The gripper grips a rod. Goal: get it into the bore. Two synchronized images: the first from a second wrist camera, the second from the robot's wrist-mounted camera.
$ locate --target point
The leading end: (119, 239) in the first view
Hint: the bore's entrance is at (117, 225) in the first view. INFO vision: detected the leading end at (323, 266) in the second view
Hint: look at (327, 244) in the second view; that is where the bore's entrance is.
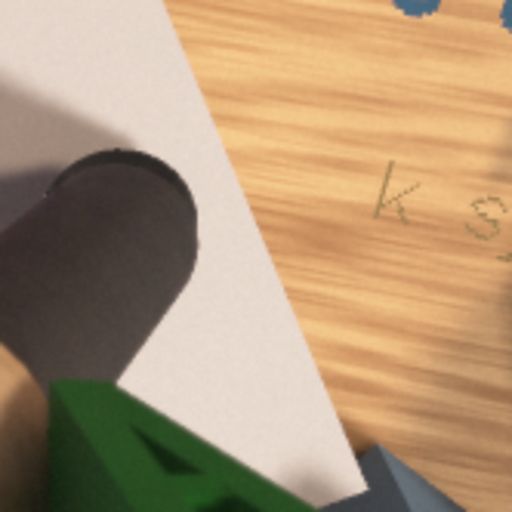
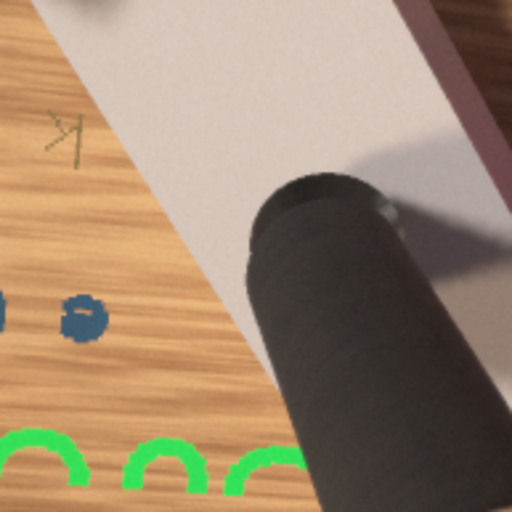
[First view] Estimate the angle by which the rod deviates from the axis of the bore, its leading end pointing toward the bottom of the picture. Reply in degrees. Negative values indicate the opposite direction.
+0.5
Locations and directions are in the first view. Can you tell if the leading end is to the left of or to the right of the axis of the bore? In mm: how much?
0 mm
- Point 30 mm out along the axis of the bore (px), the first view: (127, 289)
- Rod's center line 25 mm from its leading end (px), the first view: (72, 289)
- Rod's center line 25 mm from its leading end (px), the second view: (363, 348)
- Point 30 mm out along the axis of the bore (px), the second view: (309, 342)
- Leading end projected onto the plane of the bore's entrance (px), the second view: (327, 245)
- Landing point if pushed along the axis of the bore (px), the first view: (117, 225)
